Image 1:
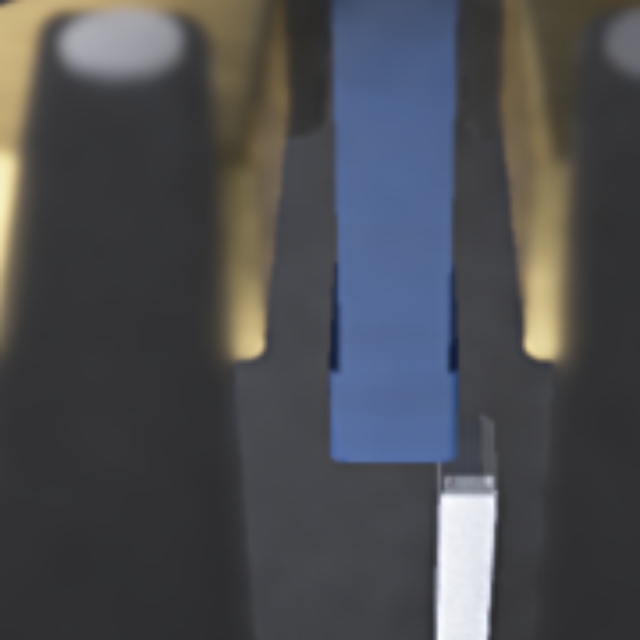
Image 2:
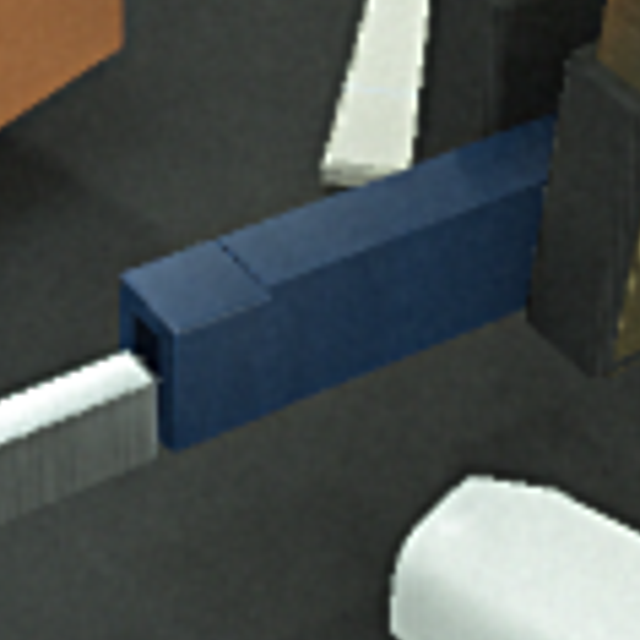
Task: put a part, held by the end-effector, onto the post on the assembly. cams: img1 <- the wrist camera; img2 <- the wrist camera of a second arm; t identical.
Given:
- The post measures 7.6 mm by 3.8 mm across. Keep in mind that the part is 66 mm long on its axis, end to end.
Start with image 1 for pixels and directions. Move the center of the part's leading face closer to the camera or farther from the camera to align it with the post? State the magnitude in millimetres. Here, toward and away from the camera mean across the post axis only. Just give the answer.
1.3 mm closer

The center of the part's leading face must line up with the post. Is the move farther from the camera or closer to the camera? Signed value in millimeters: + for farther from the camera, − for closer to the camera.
-1.3

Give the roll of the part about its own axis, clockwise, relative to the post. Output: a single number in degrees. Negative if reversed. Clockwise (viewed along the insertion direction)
-1

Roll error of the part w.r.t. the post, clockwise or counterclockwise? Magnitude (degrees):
1 degree counterclockwise

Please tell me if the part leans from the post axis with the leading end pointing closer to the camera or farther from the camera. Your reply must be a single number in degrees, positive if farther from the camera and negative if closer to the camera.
-1

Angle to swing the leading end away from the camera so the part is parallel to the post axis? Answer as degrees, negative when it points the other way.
1

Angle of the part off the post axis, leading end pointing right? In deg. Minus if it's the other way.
0
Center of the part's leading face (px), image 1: [393, 405]
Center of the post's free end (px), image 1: [468, 447]
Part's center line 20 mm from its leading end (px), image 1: [394, 167]
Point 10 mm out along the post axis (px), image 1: [472, 340]
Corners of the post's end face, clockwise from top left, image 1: [444, 413], [489, 413], [492, 482], [445, 483]
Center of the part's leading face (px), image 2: [146, 365]
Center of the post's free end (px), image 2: [149, 402]
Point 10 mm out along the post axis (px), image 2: [264, 355]
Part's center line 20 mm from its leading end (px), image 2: [364, 280]
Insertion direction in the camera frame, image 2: [-0.86, 0.39, -0.33]
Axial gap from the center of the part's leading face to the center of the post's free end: 2.8 mm
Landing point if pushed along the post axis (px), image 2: [114, 378]
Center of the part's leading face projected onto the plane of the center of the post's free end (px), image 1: [393, 433]

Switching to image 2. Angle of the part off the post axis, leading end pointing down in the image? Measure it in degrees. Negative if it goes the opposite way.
-1
